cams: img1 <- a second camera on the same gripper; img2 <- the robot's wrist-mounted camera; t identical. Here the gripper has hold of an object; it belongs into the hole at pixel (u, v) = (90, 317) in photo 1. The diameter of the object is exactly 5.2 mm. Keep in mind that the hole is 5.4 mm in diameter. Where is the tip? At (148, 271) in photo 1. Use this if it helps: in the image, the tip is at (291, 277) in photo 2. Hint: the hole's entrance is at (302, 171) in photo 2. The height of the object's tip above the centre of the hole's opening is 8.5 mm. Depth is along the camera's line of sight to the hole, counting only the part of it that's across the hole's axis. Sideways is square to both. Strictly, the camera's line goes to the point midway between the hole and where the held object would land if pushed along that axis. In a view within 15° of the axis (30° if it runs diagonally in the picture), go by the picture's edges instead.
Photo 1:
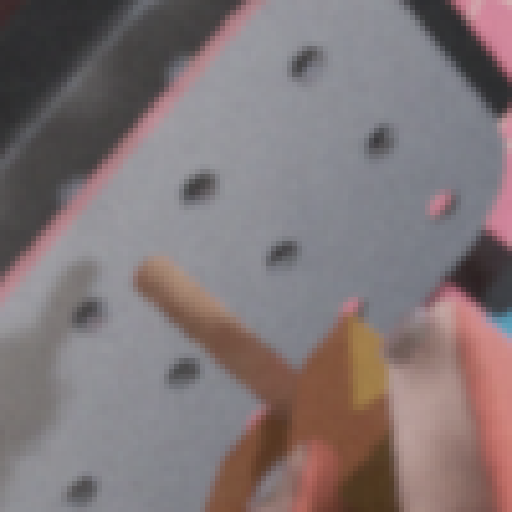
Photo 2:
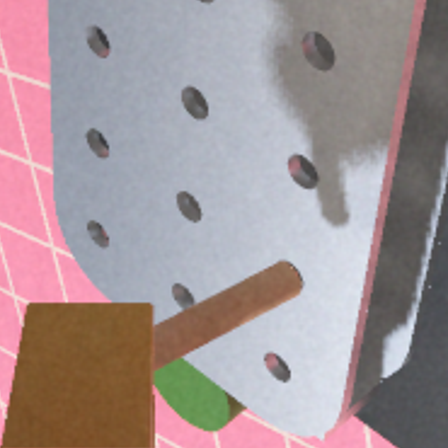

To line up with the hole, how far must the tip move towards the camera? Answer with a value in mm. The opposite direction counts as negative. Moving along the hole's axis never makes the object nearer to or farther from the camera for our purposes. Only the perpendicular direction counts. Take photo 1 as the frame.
-7.8
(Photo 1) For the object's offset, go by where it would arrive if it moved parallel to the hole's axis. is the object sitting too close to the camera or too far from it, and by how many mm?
too close to the camera, 7.8 mm
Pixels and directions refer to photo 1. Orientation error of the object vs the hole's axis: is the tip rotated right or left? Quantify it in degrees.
left, 3°
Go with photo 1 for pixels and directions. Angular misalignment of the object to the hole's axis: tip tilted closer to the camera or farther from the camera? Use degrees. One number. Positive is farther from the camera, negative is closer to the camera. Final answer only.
-11
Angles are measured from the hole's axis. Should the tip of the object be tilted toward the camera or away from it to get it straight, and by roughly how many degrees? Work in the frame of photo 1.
Away from the camera, 11°
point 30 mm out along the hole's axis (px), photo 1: (226, 463)
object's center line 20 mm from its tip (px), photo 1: (265, 374)
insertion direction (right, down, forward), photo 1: [-0.62, -0.47, 0.62]
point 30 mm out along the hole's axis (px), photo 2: (144, 283)
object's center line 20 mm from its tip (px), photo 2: (167, 341)
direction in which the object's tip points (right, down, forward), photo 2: [0.82, -0.37, 0.43]
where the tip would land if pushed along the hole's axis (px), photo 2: (331, 246)
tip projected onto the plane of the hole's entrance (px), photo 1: (111, 235)
